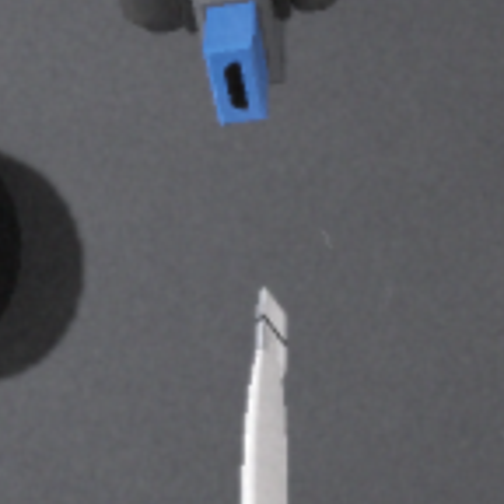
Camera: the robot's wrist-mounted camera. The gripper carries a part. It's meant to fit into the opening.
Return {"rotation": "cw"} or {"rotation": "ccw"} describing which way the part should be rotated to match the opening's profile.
{"rotation": "cw"}

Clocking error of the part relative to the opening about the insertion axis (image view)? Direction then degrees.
CCW 20.0 deg

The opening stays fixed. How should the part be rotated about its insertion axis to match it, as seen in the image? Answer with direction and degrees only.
clockwise 20.0 degrees

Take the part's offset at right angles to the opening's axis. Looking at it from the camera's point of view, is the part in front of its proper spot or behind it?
behind

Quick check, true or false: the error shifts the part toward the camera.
False

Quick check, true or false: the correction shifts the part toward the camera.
True

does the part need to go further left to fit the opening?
yes
